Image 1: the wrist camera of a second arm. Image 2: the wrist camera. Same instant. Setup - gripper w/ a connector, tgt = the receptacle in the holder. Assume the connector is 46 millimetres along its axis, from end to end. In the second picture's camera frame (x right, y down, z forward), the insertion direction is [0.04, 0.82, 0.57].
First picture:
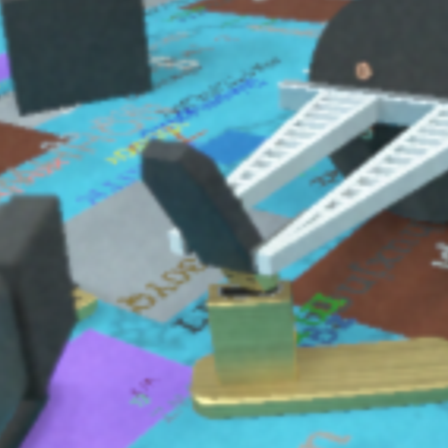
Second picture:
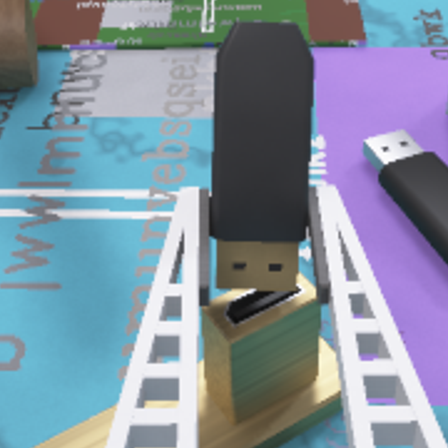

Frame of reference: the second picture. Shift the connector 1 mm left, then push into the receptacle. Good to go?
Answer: No. That move goes the wrong way. Tilt the connector's top 2° left and 28° towards the camera, pivoting on its tip. Roll it 32° counterclockwise, as seen from its top. Shift the connector 1 mm right. Then guide it straight in.
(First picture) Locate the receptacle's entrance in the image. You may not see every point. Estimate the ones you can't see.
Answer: (249, 291)
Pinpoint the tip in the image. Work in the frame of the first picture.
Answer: (251, 280)
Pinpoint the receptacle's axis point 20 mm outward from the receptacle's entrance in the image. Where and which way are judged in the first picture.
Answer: (241, 214)
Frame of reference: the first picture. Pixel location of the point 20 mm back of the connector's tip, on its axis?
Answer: (216, 228)
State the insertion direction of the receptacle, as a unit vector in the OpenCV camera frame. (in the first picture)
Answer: [0.03, 0.91, 0.40]
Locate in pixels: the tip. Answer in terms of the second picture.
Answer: (255, 286)
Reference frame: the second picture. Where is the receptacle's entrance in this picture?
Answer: (261, 299)
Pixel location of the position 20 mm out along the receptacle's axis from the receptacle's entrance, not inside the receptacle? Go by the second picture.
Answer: (261, 214)
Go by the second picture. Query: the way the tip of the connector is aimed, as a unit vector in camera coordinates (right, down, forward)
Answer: [-0.03, 0.99, 0.12]
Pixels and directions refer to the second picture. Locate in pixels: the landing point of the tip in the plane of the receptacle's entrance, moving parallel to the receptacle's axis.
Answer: (255, 299)
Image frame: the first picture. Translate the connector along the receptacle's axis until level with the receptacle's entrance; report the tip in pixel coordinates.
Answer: (252, 292)
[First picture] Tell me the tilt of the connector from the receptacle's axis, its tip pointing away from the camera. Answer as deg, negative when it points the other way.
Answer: 21
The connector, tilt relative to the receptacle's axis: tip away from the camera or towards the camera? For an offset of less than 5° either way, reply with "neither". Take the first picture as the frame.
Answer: Away
